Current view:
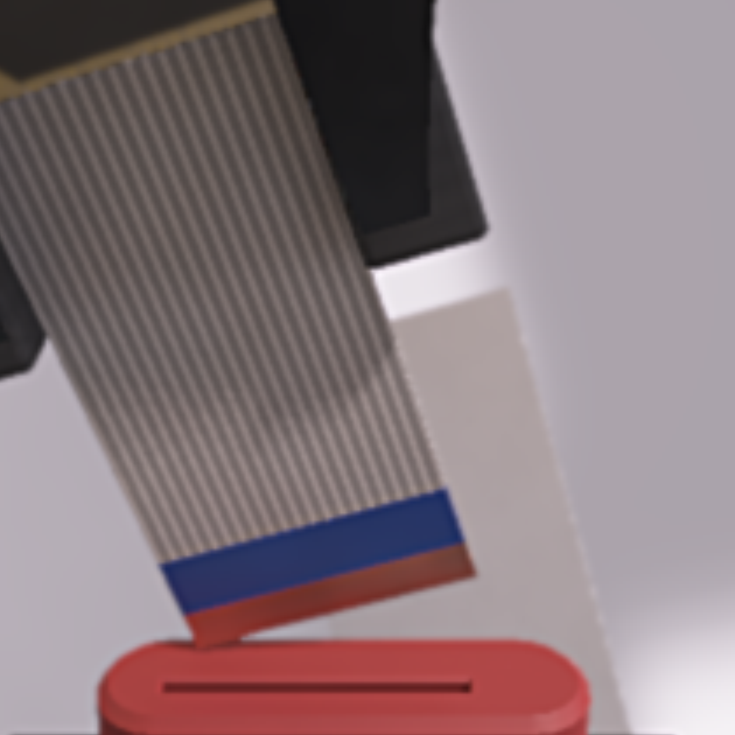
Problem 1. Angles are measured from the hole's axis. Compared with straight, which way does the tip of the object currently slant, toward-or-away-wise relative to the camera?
Away from the camera

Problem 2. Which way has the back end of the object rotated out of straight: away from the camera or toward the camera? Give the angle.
Toward the camera, 5°

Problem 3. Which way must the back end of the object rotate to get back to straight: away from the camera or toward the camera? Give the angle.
Away from the camera, 5°

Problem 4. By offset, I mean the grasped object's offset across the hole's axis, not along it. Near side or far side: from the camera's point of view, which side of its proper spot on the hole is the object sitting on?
Far side

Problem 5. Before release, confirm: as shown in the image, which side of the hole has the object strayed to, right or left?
Right

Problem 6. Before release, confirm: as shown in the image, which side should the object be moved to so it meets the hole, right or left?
Left

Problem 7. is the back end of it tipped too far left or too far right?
left
